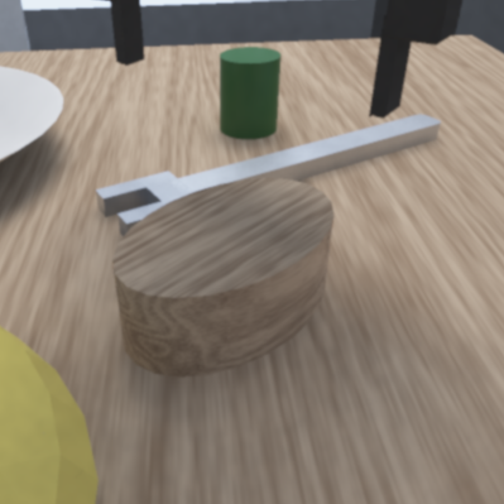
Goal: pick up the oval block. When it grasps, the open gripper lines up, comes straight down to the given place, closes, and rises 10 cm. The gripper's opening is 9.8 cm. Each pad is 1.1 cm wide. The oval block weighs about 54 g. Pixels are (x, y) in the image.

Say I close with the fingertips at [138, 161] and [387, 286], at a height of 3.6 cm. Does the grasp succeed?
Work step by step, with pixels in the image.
Way in: clear.
Between the pads: nothing. They close 0.8 cm short of it.
Answer: No
